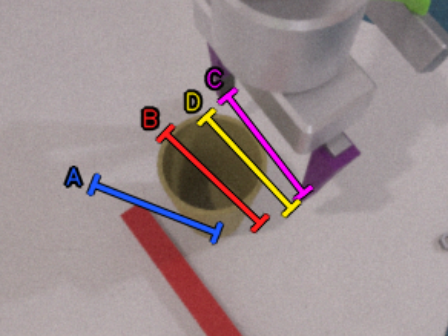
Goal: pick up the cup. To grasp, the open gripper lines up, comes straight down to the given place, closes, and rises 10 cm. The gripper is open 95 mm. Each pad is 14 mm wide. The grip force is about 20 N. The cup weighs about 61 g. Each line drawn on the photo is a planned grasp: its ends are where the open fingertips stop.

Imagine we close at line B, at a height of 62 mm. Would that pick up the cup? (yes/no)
yes
